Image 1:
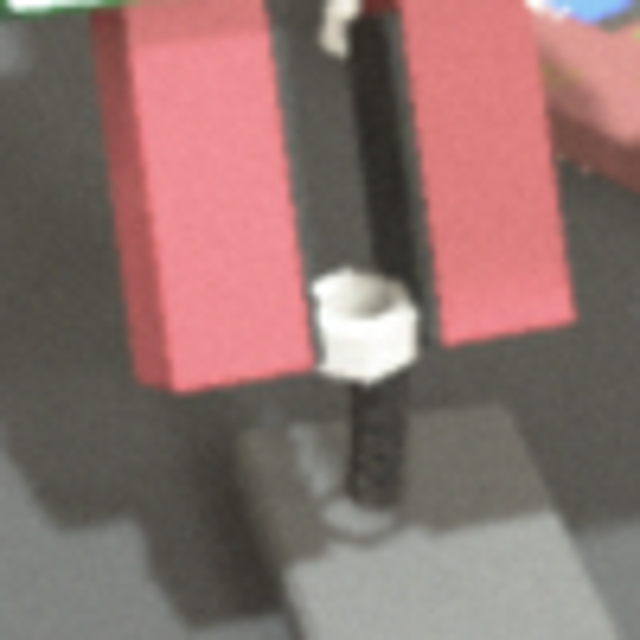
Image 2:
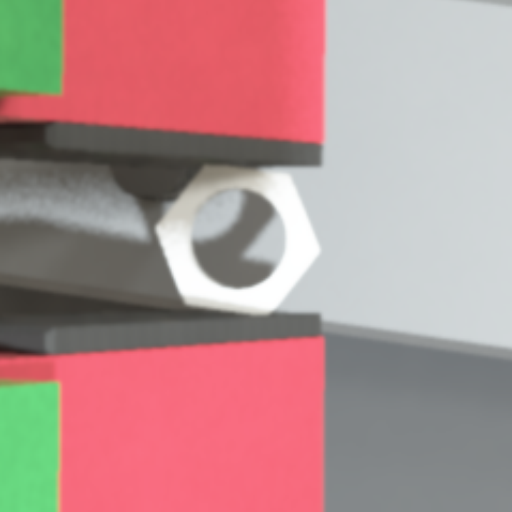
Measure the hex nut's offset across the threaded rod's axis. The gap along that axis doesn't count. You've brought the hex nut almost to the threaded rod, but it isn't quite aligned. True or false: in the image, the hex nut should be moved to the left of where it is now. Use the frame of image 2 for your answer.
True
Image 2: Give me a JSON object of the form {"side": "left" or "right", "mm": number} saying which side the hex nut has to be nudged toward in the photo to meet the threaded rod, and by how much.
{"side": "left", "mm": 7}
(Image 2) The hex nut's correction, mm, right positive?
-7 mm
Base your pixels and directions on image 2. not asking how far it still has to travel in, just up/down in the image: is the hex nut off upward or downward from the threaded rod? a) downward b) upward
a
